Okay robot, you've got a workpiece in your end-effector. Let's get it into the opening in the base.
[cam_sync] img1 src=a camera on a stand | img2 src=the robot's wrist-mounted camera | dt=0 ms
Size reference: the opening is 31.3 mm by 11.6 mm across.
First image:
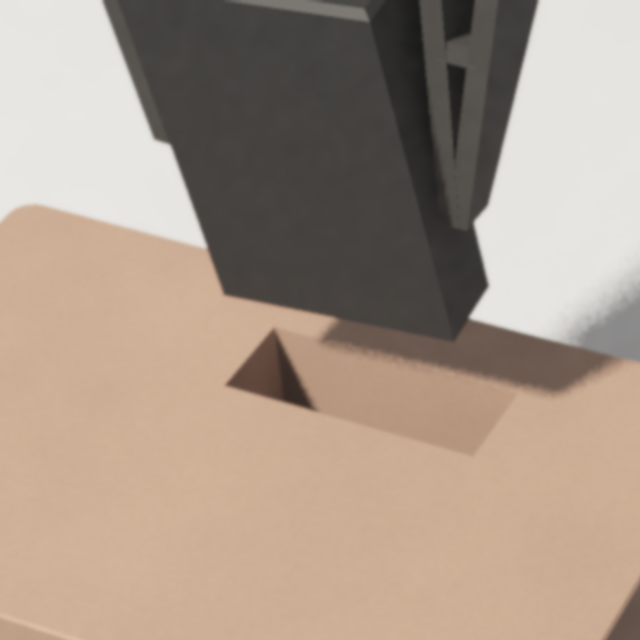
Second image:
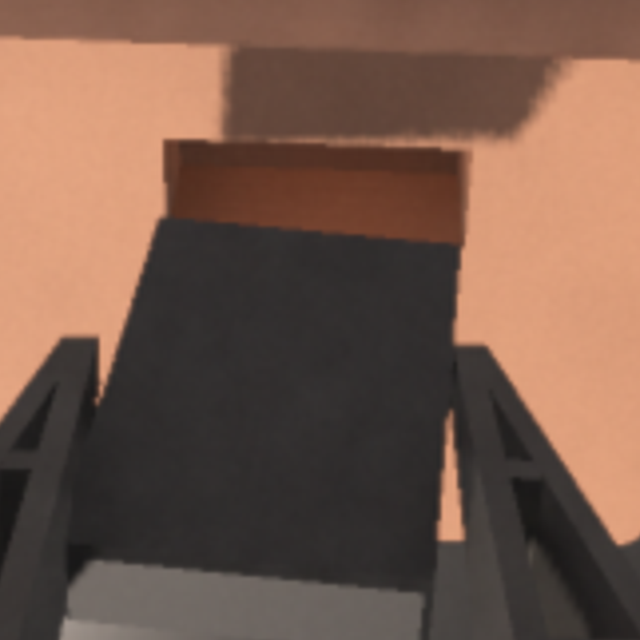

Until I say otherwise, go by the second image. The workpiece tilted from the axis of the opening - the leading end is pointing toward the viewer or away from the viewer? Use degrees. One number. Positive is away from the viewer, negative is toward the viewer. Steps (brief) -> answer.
If it were straight, the workpiece would be seen about 32° from end-on
It's seen about 39° from end-on
Its rear end leans 39 - 32 = 7° away from the viewer, so its leading end points toward the viewer
=> -7

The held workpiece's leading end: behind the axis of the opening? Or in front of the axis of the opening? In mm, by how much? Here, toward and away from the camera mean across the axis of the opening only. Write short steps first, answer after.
The second image: leading end at [309, 262], opening at [317, 194]
The first image: leading end at [357, 296], opening at [370, 389]
Let g be the gap along the axis, d the offset away from the second image's camera, and s the offset to the right in the second image
s ≈ -0.4 mm
In the second image it looks 6.5 mm out along the axis: 0.49 g + 0.87 d = 6.5
In the first image it looks 10.2 mm out along the axis: 0.77 g - 0.54 d - 0.34 s = 10.2
Solving: g = 13.1 mm, d = 0.1 mm
=> behind, 0.1 mm

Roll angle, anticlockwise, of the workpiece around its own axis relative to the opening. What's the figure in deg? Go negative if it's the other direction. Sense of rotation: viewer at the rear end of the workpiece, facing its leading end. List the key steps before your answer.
Across its leading end, its midline runs from [170, 249] to [450, 275]
Matched to the opening, that would run from [170, 250] to [450, 274]
So it's rolled about 1° clockwise
=> -1

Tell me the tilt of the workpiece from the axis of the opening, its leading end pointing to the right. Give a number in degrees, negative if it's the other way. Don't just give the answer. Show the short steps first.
Leading end at [309, 262]
30 mm back along its center line: [265, 491]
If it were straight, that would be at [300, 458]
The difference has a component of 33.7 px to the left
At about 12.39 px/mm, that's 33.7 / 12.39 = 2.7 mm
Its rear end leans asin(2.7 / 30) = 5° that way, so its leading end points to the right
=> 5
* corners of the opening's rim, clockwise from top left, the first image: [273, 326], [518, 393], [473, 456], [223, 385]
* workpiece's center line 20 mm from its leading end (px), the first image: [313, 150]
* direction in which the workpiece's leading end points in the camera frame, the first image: [0.15, 0.64, 0.75]
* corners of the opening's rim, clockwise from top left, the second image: [162, 138], [473, 149], [464, 247], [165, 237]
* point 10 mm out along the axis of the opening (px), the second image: [314, 244]
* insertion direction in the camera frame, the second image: [-0.01, -0.54, 0.84]
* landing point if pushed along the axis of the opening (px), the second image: [313, 195]
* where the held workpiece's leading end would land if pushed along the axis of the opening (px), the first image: [366, 389]
